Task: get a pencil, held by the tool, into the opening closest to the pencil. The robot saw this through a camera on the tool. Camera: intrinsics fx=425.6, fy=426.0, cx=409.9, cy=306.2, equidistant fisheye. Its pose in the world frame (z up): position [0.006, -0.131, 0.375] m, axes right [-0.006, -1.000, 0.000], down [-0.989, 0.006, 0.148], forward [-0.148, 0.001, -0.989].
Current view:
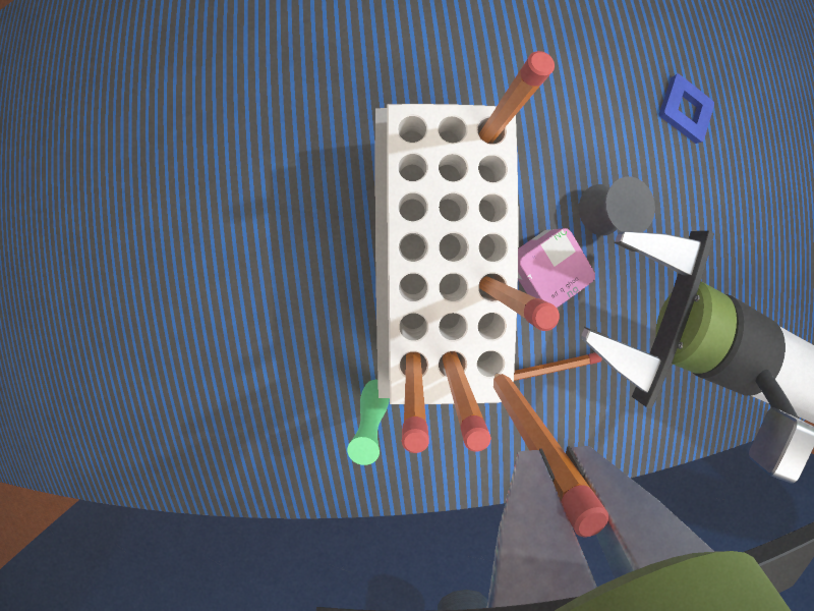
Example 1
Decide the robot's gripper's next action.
It's lined up and straight, so slide it straight in.

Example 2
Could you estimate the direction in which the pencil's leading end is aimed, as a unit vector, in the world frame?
[0.00, 0.01, -1.00]

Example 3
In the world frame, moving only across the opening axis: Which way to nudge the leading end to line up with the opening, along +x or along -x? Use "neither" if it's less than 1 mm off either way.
neither
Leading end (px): (495, 374)
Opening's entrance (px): (490, 364)
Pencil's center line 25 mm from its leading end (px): (506, 389)
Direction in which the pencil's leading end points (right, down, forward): [-0.01, -0.15, 0.99]
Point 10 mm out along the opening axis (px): (493, 369)
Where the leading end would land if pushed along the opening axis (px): (489, 363)
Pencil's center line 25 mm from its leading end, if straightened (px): (505, 389)
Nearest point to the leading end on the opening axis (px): (497, 374)
